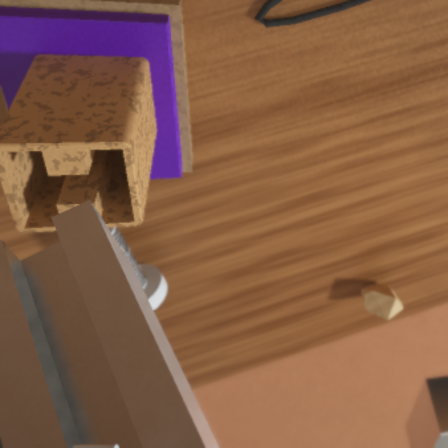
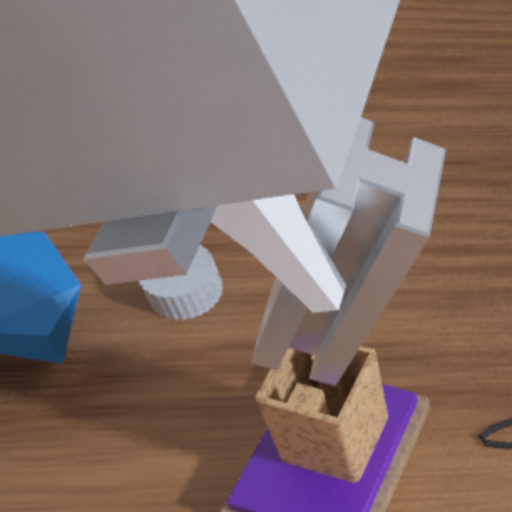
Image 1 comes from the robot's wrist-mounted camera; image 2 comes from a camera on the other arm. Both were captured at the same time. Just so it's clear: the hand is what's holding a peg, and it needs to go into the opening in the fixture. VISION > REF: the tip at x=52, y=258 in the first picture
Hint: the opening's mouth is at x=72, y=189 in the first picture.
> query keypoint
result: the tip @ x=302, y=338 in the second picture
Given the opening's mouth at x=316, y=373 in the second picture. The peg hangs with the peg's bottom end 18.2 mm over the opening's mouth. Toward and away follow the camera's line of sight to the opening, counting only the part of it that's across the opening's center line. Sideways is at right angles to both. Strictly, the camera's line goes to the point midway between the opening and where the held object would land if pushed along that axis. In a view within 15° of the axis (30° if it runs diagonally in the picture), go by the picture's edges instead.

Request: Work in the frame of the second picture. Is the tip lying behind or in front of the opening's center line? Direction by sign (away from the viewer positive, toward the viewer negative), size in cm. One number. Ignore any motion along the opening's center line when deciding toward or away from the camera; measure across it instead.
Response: -0.1
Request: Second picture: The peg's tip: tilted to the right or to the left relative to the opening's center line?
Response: left
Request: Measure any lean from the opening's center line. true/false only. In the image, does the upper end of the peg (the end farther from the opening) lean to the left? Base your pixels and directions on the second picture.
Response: false
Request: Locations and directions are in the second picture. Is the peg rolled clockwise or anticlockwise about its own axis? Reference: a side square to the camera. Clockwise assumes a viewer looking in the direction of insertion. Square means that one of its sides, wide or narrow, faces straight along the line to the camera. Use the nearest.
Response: anticlockwise
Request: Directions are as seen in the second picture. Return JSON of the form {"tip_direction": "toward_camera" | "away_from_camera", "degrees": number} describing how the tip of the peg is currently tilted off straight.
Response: {"tip_direction": "away_from_camera", "degrees": 16}
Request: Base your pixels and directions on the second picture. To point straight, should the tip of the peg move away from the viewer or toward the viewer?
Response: toward
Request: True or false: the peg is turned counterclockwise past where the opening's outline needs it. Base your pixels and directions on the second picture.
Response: True
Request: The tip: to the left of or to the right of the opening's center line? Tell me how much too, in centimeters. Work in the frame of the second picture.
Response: 0.1 cm left
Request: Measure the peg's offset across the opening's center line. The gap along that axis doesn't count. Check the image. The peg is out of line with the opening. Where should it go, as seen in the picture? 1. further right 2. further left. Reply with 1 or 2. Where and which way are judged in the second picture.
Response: 1
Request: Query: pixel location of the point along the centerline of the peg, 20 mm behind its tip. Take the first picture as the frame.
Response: x=82, y=338
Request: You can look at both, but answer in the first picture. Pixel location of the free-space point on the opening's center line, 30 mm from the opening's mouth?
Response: x=37, y=307
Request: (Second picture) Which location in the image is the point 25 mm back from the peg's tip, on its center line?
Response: x=324, y=294
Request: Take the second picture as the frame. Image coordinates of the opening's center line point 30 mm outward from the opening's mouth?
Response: x=296, y=307
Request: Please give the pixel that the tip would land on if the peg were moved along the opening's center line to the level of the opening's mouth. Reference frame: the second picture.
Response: x=314, y=376
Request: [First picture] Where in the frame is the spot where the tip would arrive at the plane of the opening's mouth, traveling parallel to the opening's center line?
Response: x=72, y=193
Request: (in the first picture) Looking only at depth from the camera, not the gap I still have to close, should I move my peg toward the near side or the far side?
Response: Toward the near side.
